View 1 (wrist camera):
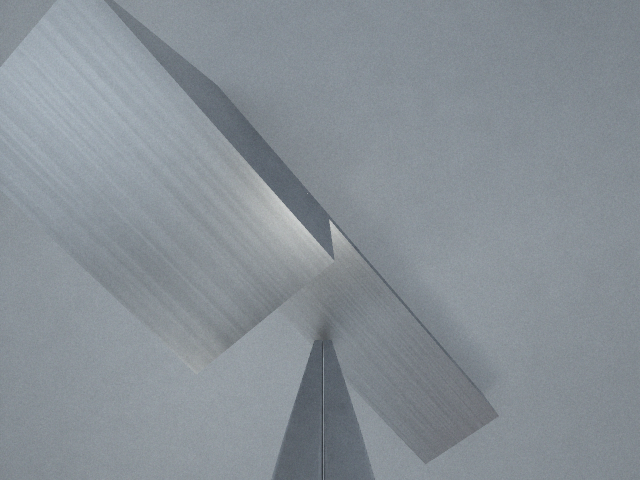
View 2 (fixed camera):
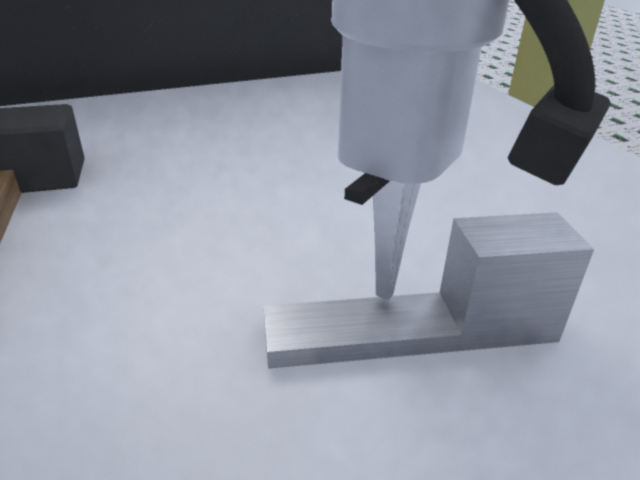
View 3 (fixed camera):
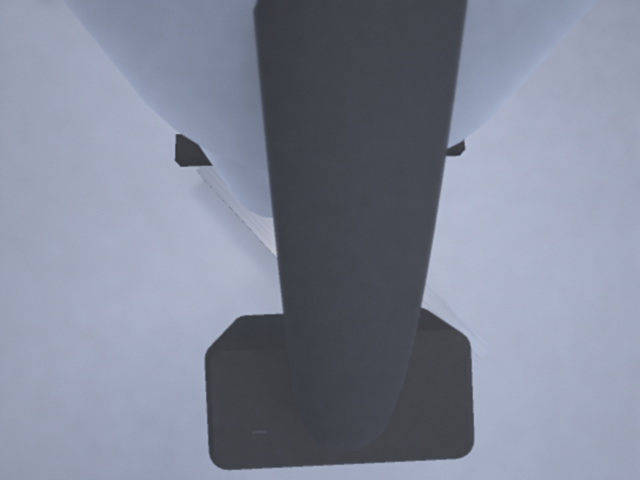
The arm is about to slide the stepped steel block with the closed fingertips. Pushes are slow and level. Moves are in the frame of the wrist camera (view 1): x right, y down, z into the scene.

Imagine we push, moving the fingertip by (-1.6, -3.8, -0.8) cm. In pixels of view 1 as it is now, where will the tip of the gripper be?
(274, 244)

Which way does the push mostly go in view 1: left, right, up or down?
up

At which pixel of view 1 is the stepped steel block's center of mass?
(264, 240)

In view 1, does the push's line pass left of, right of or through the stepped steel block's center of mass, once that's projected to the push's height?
Through it

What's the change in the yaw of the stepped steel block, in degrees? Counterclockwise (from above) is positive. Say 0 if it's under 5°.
0

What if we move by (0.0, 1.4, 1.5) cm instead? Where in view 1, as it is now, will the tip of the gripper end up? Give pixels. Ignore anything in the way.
(322, 370)

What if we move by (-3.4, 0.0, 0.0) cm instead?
(229, 348)

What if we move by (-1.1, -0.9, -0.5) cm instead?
(292, 327)

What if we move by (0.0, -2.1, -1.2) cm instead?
(323, 297)
